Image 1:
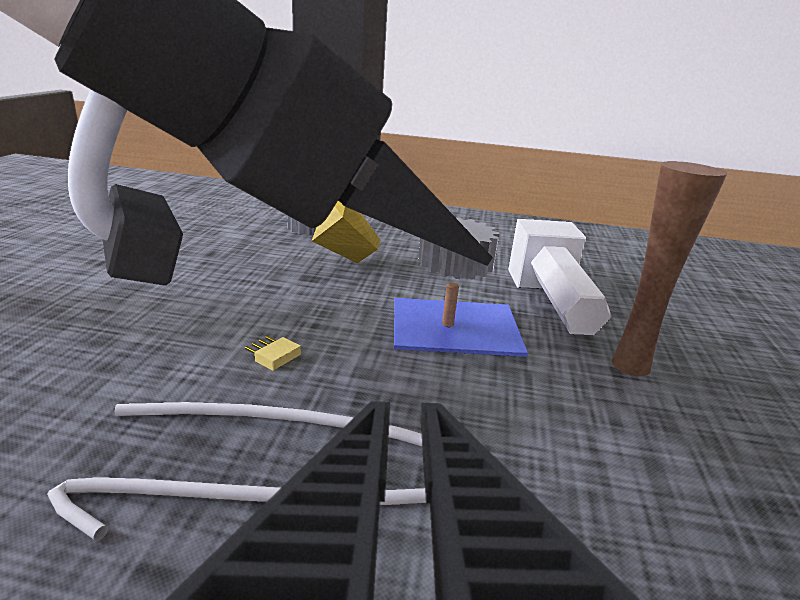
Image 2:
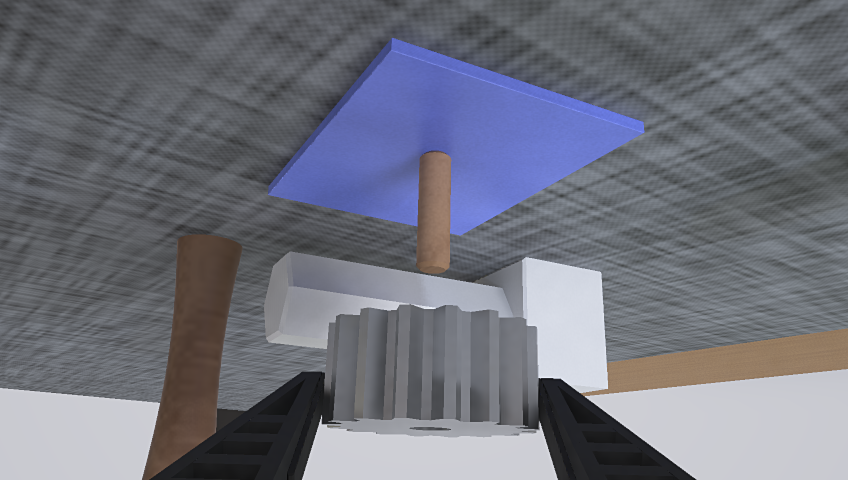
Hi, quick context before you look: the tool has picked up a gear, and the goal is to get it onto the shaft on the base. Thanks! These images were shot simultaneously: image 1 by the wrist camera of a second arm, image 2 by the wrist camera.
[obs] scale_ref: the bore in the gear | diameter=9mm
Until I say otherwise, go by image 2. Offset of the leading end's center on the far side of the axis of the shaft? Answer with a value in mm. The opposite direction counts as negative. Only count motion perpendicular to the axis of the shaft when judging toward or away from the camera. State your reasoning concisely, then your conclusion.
Image 2: leading end at [432, 330], shaft at [432, 269]
Image 1: leading end at [456, 263], shaft at [452, 284]
Let g be the gap along the axis, d the offset away from image 2's camera, and s the offset to the right in image 2
s ≈ 0.3 mm
In image 2 it looks 13.4 mm out along the axis: 0.96 g + 0.29 d = 13.4
In image 1 it looks 0.2 mm across the axis (right is positive): 0.8 d - 0.6 s = 0.2
Solving: g = 13.8 mm, d = 0.5 mm
So: 0.5
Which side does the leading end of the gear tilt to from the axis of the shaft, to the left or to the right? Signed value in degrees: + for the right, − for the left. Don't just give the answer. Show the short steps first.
Leading end at [432, 330]
20 mm back along its center line: [430, 421]
If it were straight, that would be at [430, 421]
The difference has a component of 0.3 px to the left
At about 4.67 px/mm, that's 0.3 / 4.67 = 0.1 mm
Its back end leans asin(0.1 / 20) = 0° that way
So: 0
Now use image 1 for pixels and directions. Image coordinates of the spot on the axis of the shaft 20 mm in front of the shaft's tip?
[456, 254]
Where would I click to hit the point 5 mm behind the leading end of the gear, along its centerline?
[457, 255]
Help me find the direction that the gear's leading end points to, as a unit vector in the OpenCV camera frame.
[-0.07, 0.89, 0.45]
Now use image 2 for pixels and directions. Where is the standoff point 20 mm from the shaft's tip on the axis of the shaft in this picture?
[430, 356]
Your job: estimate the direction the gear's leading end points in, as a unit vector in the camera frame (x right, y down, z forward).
[0.03, -0.94, 0.33]
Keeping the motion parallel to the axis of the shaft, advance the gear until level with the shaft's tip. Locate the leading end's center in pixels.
[434, 270]
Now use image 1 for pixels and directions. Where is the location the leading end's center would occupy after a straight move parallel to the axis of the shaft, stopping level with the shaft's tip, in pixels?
[453, 283]
